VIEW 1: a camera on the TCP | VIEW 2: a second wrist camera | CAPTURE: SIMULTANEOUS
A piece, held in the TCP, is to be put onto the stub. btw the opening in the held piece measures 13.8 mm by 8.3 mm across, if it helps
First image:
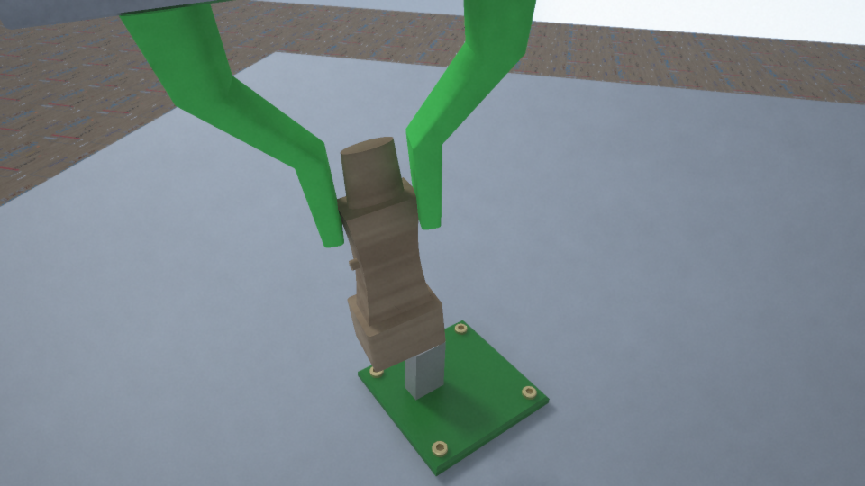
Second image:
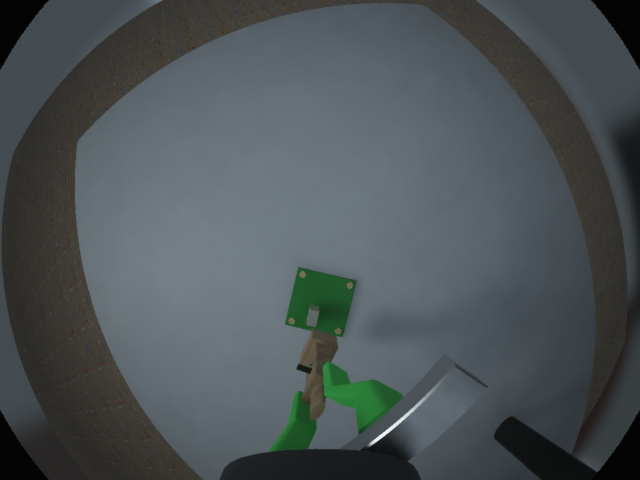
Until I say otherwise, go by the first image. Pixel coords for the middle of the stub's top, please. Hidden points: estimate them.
x=425, y=343
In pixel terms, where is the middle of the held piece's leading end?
x=400, y=337
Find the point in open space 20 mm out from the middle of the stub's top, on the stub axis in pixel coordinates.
x=426, y=300
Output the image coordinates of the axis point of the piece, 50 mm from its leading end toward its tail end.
x=377, y=207
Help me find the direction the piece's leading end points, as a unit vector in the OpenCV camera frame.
[0.08, 0.78, 0.62]
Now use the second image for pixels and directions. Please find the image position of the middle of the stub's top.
x=312, y=318
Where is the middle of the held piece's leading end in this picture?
x=318, y=346
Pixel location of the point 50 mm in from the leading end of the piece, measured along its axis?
x=317, y=388
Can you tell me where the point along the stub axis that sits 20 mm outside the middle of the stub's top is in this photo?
x=312, y=325
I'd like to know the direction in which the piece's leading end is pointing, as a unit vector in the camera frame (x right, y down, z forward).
[0.00, 0.00, 1.00]
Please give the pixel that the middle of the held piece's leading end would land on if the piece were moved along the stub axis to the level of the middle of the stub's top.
x=318, y=338
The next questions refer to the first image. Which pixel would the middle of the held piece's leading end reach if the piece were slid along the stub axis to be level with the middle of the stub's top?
x=400, y=375
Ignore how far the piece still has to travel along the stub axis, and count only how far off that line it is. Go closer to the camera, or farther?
Farther.
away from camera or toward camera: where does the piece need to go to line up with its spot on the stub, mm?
away from camera, 14.9 mm
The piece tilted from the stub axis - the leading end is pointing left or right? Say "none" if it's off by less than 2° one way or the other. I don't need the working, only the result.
Right
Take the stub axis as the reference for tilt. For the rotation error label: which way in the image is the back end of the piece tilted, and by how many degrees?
Left, 6°
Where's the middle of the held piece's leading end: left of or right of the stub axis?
Left
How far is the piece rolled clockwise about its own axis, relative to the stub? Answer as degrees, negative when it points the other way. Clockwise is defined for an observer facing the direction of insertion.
9
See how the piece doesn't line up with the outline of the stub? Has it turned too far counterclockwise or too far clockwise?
clockwise
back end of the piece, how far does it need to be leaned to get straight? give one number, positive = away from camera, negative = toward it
+4°
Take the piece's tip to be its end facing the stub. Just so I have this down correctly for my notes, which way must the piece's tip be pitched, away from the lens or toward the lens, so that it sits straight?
Toward
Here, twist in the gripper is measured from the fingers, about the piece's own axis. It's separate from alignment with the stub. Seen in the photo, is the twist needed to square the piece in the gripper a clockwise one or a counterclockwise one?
It's a clockwise twist.
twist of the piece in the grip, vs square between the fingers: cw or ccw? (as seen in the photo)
ccw
